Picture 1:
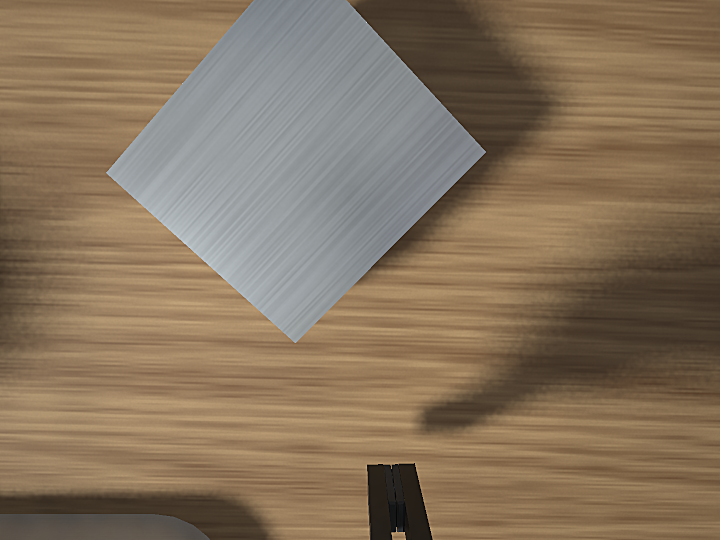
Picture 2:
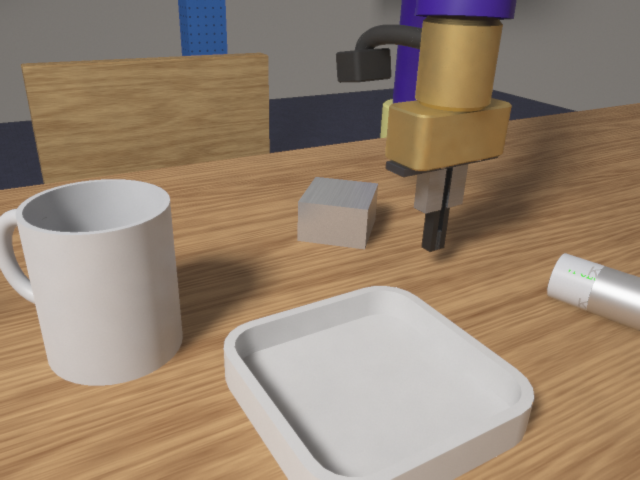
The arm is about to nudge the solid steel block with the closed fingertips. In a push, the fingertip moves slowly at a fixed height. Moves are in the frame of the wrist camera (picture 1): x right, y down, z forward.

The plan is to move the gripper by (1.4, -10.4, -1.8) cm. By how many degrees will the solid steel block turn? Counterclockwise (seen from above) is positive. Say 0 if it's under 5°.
24
